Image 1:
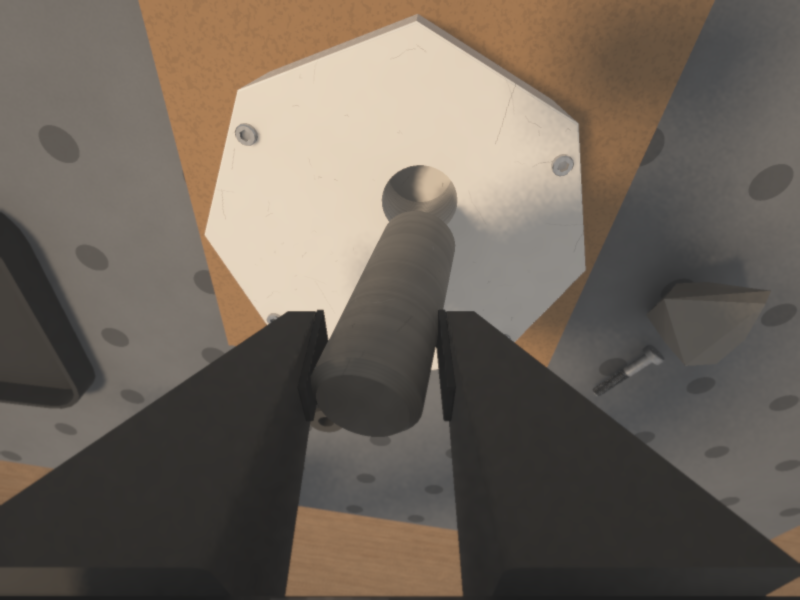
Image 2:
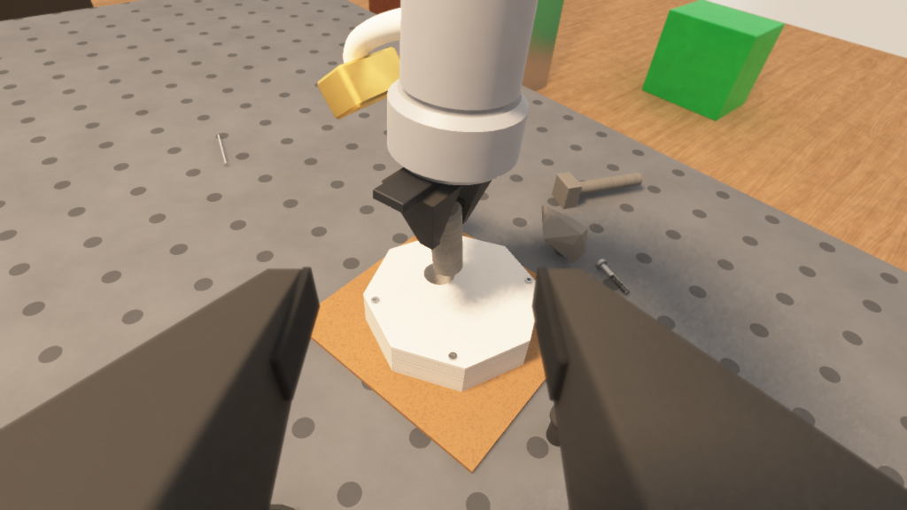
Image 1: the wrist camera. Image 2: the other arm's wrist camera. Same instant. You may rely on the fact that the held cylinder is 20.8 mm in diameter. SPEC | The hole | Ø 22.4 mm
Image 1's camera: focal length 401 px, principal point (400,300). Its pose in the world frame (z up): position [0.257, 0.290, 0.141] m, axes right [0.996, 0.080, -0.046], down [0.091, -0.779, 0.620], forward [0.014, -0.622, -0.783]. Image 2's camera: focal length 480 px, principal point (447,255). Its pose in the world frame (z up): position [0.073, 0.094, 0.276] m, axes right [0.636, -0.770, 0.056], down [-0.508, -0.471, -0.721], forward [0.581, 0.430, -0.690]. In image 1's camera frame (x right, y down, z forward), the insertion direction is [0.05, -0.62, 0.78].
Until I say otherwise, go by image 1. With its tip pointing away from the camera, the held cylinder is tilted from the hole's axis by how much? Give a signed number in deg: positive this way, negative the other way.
0.0

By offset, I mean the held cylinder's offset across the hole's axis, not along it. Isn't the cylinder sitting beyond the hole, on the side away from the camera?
Yes

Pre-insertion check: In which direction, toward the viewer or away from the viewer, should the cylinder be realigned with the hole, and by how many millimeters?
Toward the viewer, 7 mm

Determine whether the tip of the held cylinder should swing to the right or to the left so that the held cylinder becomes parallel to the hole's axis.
Left

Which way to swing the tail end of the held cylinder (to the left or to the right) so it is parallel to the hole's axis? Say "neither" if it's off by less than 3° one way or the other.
Right
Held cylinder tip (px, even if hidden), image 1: (419,241)
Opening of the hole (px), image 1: (419,202)
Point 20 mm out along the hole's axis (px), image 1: (418,236)
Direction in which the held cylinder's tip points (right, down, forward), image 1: [0.21, -0.61, 0.77]
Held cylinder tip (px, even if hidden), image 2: (448,266)
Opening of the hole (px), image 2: (439,273)
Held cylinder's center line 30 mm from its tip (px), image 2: (446,237)
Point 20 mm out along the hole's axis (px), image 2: (440,253)
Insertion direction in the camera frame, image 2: [-0.06, 0.72, 0.69]
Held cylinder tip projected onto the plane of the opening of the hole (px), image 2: (447,277)
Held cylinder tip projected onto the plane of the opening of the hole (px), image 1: (419,222)

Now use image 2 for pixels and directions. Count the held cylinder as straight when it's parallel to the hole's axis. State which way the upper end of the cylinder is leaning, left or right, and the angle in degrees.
Left, 4.9 degrees
